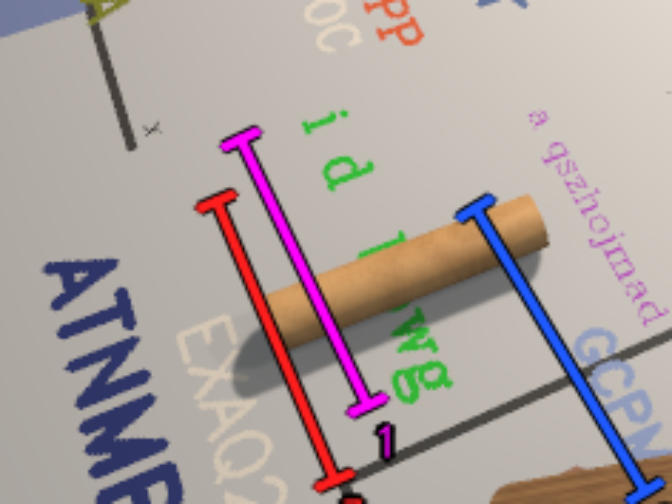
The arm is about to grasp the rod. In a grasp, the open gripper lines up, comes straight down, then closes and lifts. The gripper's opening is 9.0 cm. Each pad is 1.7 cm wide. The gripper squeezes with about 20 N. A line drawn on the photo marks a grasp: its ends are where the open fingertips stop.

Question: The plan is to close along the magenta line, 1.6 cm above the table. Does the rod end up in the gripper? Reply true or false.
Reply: false
